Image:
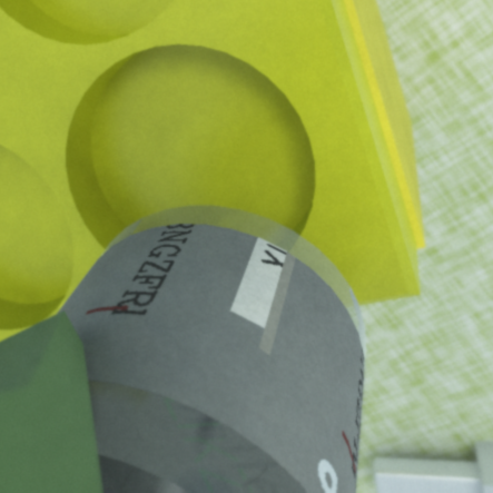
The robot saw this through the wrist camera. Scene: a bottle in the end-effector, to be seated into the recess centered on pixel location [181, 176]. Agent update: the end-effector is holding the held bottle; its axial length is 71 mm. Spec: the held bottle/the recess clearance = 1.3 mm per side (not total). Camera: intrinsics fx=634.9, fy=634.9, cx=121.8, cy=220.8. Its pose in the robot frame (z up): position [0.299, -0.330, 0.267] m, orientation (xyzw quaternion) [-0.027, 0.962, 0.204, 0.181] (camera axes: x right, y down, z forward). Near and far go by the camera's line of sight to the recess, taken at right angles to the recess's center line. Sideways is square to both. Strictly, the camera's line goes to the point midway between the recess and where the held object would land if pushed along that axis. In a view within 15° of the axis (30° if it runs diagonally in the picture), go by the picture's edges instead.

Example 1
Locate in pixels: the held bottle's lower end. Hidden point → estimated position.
(220, 322)
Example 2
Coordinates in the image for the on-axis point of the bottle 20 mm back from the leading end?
(193, 394)
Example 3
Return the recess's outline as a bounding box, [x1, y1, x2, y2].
[65, 44, 314, 290]
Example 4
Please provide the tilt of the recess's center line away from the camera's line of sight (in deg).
25.1
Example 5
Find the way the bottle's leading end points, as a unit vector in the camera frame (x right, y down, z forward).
[0.36, -0.47, 0.81]
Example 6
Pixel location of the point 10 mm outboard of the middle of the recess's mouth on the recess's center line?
(167, 192)
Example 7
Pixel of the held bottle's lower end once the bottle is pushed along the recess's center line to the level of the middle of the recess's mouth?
(242, 273)
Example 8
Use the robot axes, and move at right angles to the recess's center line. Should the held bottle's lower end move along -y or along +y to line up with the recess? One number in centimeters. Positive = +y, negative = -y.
-2.11
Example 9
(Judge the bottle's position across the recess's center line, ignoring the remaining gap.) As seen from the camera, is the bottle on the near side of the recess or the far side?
far
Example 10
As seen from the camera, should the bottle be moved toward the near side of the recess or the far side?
near
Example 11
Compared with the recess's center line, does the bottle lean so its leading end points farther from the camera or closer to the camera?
Closer
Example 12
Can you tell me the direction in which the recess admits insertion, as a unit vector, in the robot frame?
[0.00, 0.00, -1.00]
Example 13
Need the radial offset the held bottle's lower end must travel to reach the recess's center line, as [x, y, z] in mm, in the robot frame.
[14.0, -21.1, 0.0]
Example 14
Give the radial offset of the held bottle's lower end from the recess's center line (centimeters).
2.53
